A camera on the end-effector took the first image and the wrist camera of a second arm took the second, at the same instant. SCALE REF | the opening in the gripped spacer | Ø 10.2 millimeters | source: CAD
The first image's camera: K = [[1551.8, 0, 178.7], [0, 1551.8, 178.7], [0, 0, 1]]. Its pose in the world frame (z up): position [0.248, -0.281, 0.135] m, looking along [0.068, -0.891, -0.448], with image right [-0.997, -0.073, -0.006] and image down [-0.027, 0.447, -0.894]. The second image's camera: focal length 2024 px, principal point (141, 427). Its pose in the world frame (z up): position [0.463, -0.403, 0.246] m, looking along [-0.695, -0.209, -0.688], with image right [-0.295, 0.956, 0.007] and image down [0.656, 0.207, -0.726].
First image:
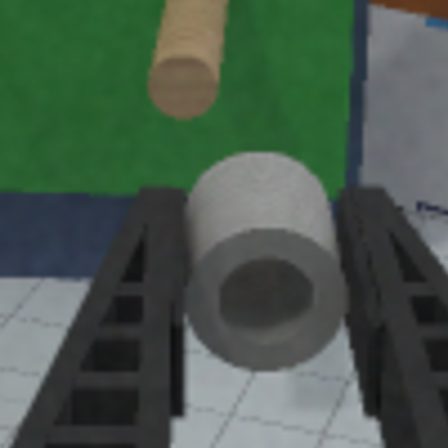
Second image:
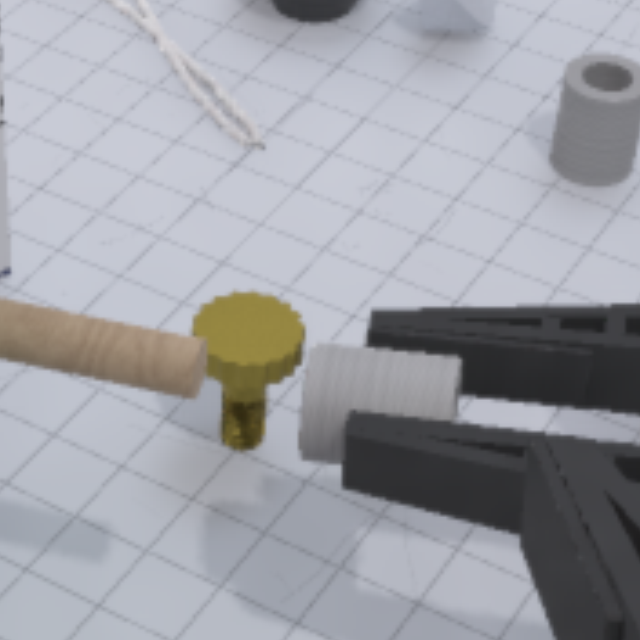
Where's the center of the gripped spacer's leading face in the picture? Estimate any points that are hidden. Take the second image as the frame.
(308, 401)

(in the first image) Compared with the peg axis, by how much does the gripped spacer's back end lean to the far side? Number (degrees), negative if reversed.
-4

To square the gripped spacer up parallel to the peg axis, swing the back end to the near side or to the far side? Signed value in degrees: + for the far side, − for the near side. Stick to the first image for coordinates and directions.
4

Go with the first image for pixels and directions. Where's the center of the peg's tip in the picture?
(183, 87)

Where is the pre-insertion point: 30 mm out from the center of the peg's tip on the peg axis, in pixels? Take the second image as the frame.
(414, 414)

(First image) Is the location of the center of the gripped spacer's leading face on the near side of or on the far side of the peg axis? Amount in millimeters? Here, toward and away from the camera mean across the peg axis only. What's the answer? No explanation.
far side, 10 mm

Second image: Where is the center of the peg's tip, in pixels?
(199, 369)

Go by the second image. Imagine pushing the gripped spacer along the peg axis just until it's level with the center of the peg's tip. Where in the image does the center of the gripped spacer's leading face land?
(215, 382)

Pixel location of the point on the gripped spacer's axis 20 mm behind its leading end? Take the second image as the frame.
(448, 417)

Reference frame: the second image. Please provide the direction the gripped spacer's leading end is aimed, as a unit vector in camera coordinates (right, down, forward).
[-0.97, -0.12, 0.20]

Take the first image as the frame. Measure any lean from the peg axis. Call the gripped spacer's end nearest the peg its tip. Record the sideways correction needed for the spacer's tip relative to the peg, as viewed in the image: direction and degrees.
Right, 4°

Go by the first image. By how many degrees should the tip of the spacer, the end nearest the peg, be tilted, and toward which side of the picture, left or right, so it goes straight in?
4° to the right

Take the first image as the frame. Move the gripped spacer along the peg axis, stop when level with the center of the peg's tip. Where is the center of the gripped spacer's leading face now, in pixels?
(259, 166)

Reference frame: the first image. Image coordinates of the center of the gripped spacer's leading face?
(257, 218)

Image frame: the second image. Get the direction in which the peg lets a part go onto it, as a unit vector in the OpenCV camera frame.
[-0.96, -0.20, 0.21]

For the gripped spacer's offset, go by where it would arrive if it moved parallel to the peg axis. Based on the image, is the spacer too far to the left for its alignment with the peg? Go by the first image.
No

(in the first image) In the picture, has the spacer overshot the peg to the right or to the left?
It has overshot to the right.

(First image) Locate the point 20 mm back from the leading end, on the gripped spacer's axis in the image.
(266, 297)

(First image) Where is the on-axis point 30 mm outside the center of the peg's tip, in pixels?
(164, 199)
